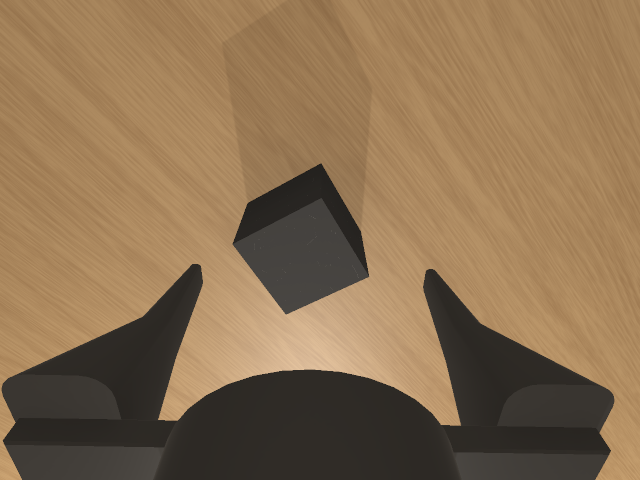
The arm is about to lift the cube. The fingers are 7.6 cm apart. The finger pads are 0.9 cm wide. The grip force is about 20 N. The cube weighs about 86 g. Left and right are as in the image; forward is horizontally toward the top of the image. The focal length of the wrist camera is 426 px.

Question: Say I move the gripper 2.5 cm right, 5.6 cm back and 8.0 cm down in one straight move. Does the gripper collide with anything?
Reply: Yes.

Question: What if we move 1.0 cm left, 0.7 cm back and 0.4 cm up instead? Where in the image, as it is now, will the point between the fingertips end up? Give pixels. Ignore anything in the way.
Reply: (284, 299)
